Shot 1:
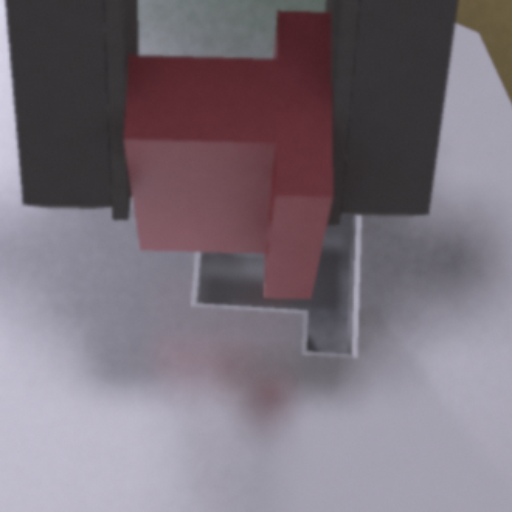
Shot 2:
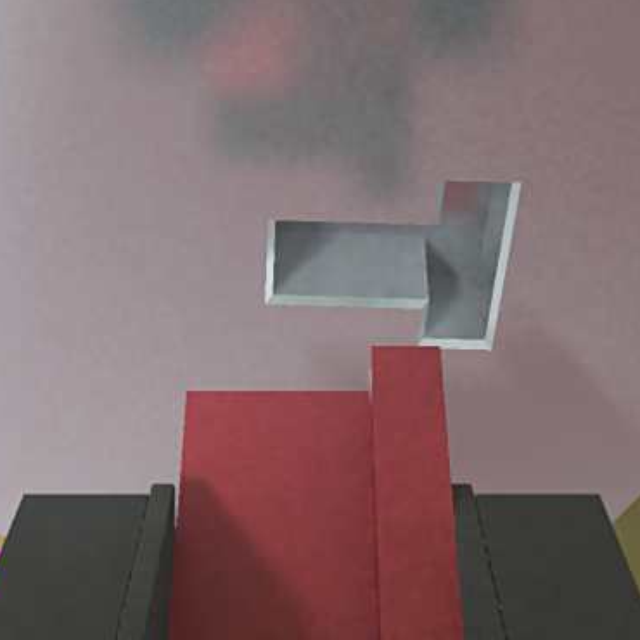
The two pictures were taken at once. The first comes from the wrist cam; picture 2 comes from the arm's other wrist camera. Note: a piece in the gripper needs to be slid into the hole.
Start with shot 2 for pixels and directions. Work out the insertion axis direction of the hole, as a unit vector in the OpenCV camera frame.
[0.00, -0.66, 0.75]
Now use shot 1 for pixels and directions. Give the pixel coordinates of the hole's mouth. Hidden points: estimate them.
x=276, y=271
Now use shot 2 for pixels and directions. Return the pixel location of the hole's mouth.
x=386, y=266
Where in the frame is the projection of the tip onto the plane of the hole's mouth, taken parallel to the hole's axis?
x=311, y=262
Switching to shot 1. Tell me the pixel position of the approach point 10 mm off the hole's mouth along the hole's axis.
x=280, y=242
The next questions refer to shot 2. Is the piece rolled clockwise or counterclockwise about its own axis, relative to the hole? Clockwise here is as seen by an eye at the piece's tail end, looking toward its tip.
Counterclockwise
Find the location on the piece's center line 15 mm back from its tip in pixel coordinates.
x=311, y=608
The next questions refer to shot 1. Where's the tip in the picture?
x=226, y=215
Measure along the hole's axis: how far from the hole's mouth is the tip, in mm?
16.8 mm
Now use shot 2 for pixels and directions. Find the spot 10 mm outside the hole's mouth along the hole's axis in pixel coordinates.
x=390, y=360
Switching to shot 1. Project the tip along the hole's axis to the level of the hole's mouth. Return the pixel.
x=225, y=266
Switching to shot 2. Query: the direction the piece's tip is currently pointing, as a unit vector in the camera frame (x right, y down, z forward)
[0.00, -0.66, 0.75]
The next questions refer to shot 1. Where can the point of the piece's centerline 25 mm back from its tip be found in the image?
x=228, y=117
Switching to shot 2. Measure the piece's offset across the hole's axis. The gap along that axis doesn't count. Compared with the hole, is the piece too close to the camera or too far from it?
Too close
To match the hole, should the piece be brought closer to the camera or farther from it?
Farther
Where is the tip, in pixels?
x=311, y=427
